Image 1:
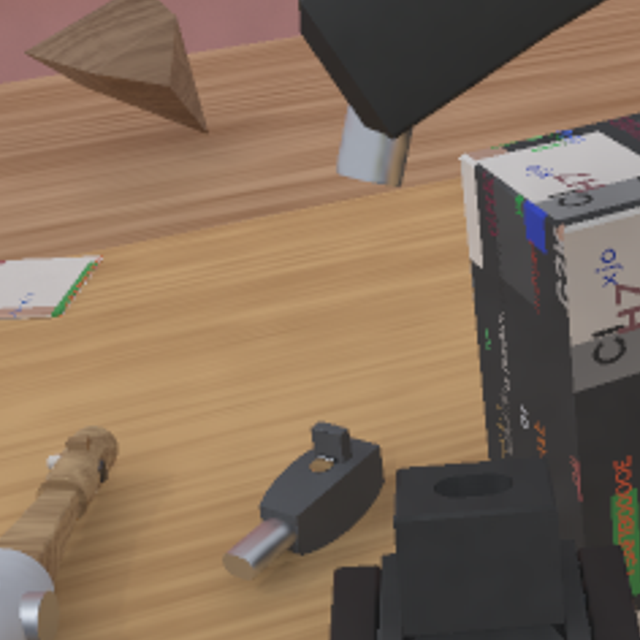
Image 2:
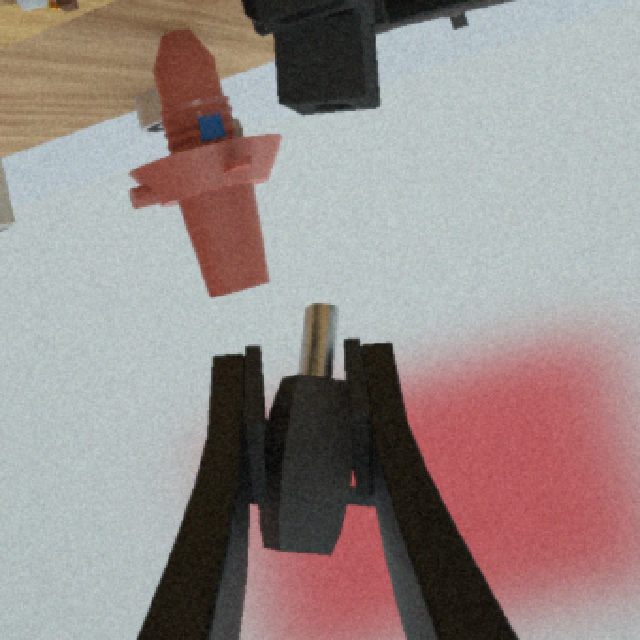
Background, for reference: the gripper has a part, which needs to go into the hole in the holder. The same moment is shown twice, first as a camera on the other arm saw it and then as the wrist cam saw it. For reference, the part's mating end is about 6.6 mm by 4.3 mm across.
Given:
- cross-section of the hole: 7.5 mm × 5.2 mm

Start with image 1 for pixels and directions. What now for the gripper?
Swing the part's tail end 16° to the left and 7° toward the viewer, pivoting on its leading end. Twist it 32° anticlockwise, as seen from its tail end. Move the part 7.5 mm to the right and 5.1 mm toward the viewer. Then guide it straight in.
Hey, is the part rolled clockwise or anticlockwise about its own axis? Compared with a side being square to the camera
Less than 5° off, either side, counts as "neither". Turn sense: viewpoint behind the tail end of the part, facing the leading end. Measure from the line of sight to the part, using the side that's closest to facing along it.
Clockwise
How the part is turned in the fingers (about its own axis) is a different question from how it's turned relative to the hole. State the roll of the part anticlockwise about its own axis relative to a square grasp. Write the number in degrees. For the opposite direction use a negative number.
-20
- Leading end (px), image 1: [368, 179]
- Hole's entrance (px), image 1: [473, 485]
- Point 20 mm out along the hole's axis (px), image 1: [458, 277]
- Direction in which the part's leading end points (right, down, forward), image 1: [-0.20, 0.98, 0.07]
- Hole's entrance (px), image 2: [331, 106]
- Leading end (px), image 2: [322, 307]
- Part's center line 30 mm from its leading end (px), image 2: [299, 524]
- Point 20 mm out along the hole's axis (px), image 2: [341, 247]
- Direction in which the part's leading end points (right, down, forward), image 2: [0.10, -0.93, 0.36]
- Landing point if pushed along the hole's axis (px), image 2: [309, 115]
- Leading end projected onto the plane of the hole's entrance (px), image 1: [392, 471]
